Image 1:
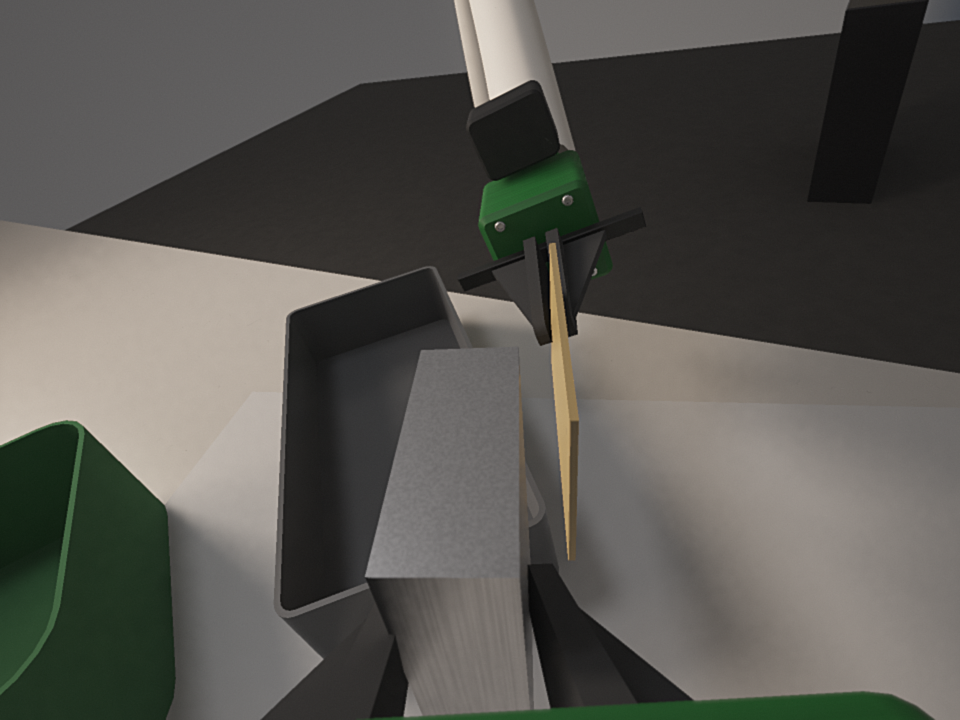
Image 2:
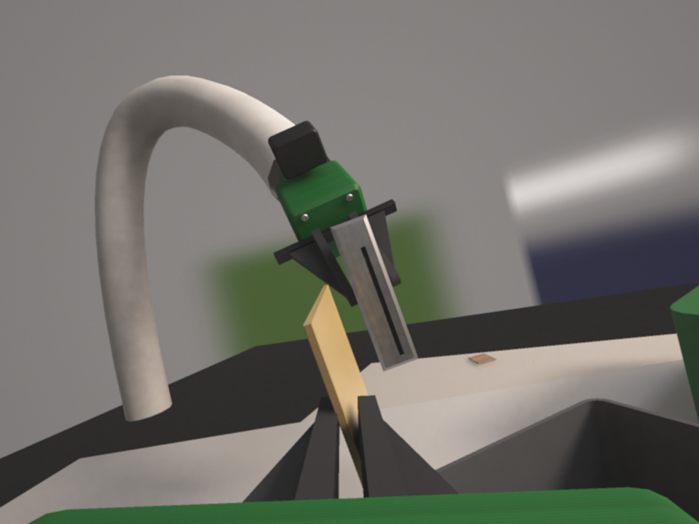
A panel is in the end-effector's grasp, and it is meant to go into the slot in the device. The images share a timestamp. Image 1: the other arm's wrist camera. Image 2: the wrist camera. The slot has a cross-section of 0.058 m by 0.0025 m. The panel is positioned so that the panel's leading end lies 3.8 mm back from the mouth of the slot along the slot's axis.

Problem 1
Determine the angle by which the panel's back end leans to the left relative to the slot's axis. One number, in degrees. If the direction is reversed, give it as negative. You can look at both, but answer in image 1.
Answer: 0
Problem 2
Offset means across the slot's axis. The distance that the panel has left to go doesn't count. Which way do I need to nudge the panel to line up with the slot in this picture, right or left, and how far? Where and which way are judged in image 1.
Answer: Left, 24.1 mm
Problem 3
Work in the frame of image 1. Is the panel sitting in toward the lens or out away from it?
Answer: out
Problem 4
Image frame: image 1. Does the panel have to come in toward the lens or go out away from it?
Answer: in
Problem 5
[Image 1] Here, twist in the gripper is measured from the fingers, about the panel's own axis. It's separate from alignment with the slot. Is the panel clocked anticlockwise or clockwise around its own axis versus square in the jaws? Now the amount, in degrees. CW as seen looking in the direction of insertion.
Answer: Anticlockwise, 18°
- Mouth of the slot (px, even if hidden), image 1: (478, 485)
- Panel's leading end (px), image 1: (573, 499)
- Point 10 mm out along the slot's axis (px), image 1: (480, 455)
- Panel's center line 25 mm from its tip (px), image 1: (566, 431)
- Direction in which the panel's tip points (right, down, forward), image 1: [-0.06, 0.61, -0.79]
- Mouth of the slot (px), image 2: (382, 301)
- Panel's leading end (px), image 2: (345, 339)
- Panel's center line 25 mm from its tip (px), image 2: (346, 354)
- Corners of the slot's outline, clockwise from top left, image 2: (360, 247), (365, 246), (404, 353), (399, 355)
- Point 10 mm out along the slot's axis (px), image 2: (384, 304)
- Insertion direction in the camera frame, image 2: [-0.02, -0.04, 1.00]
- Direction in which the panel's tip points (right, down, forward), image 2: [-0.02, -0.04, 1.00]
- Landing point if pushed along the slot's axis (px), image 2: (345, 337)
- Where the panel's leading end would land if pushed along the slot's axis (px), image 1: (574, 512)
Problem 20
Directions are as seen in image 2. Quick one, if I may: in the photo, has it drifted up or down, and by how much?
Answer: Down, 18.6 mm
